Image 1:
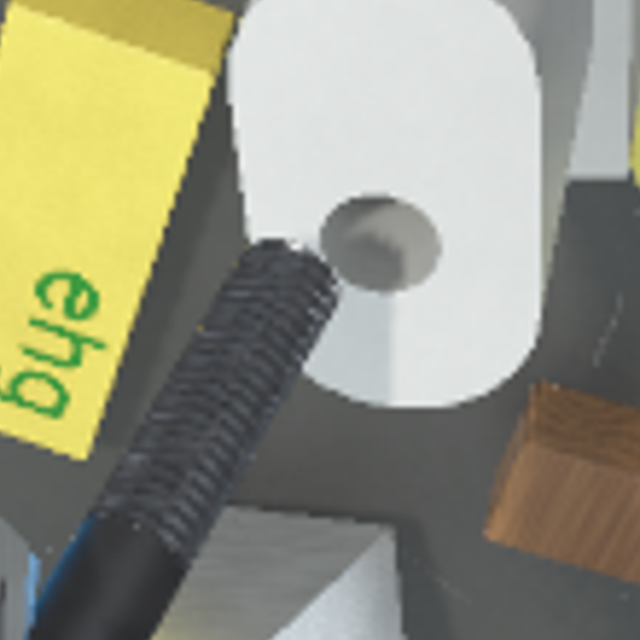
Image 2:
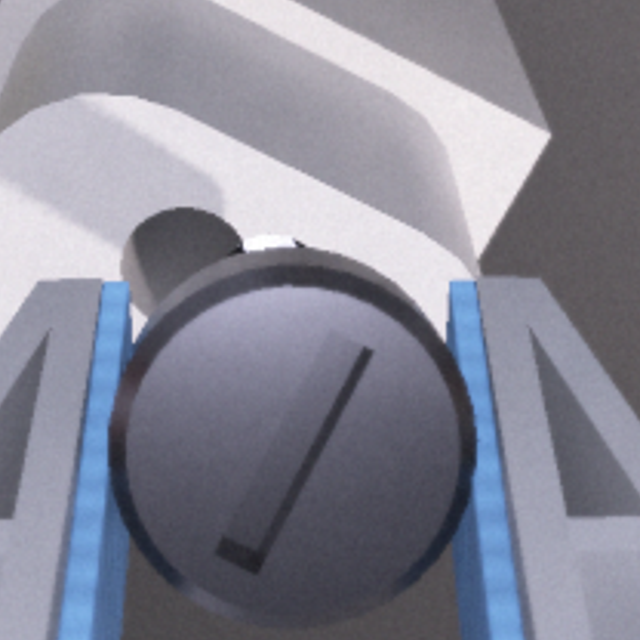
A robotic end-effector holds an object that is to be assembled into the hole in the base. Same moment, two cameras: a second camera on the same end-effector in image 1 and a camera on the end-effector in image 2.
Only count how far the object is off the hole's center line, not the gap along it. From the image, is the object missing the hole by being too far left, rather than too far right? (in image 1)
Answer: Yes

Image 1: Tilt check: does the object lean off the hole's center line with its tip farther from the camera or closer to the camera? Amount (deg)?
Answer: 10° closer

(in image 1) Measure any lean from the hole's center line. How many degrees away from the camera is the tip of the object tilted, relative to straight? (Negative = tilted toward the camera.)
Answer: -10°

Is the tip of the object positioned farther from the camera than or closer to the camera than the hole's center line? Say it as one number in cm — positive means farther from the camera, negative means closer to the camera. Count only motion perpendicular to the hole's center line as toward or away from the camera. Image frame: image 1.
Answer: -0.30

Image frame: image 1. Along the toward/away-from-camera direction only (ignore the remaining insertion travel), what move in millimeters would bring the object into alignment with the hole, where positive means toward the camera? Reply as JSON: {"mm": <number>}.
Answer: {"mm": -3.0}

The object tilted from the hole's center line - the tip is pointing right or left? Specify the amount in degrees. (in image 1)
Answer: 11° right
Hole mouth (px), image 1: (380, 244)
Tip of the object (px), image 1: (291, 277)
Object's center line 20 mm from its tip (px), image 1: (171, 485)
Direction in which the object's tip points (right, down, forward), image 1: [0.45, -0.78, 0.44]
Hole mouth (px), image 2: (185, 269)
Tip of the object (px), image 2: (272, 293)
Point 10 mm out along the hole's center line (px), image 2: (180, 324)
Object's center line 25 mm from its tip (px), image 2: (280, 352)
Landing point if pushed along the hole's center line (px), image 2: (271, 243)
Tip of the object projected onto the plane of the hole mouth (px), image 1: (315, 194)
